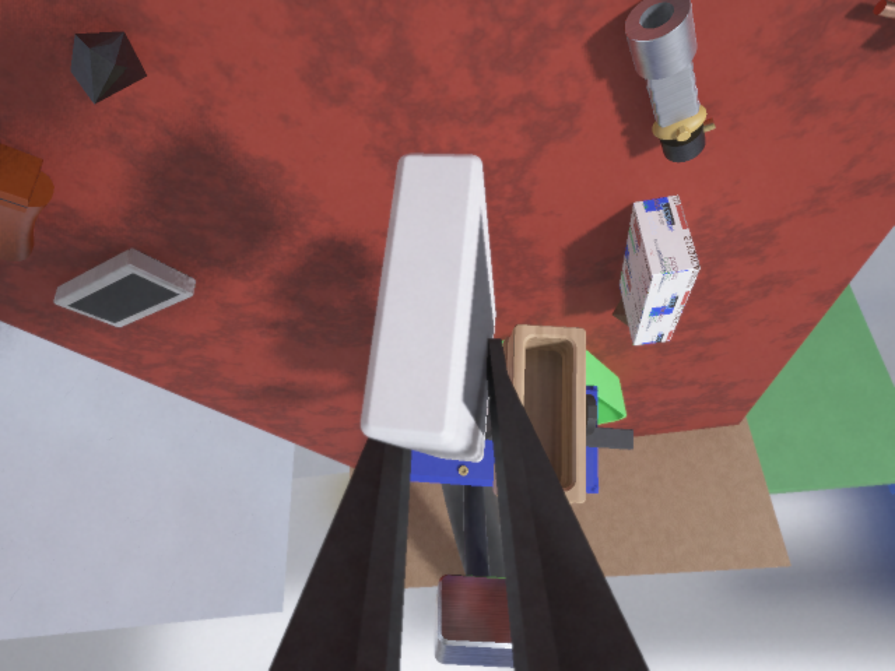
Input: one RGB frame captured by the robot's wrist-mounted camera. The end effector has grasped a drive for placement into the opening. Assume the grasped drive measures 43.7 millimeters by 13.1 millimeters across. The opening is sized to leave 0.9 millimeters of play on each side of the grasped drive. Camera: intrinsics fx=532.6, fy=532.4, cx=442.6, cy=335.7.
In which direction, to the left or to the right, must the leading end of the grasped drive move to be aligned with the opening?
right
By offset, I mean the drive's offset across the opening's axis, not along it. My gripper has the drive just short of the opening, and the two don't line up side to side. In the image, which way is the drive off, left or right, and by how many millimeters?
Left, 25.2 mm
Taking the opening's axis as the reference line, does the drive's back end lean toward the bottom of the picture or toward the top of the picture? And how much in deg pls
0°
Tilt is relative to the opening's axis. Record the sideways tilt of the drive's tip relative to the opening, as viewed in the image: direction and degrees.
Right, 6°
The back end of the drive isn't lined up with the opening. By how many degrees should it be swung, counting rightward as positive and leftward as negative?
+6°
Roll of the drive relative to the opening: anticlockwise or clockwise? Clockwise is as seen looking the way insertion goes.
clockwise
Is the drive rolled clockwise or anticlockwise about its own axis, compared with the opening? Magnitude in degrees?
2° clockwise
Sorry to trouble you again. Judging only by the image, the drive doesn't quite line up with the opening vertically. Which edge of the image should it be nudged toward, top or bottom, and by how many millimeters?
Bottom, 6.3 mm
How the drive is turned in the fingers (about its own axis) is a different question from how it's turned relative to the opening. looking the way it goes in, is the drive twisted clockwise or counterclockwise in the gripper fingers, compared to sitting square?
clockwise
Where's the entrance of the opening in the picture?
x=548, y=409
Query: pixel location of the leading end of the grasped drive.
x=466, y=381
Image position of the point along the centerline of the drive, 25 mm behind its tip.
x=458, y=362
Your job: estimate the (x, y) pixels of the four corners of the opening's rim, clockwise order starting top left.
x=526, y=335, x=573, y=338, x=573, y=488, x=521, y=485
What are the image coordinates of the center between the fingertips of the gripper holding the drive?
x=450, y=350
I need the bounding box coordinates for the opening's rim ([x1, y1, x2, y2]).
[521, 335, 573, 488]
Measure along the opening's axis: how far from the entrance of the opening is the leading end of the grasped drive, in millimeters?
Unclear when looking along the axis: about 8 to 26 mm. A side view would help.
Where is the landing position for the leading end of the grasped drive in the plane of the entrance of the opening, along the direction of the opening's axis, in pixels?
x=465, y=389
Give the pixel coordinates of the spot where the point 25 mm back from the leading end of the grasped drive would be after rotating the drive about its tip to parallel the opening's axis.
x=469, y=363
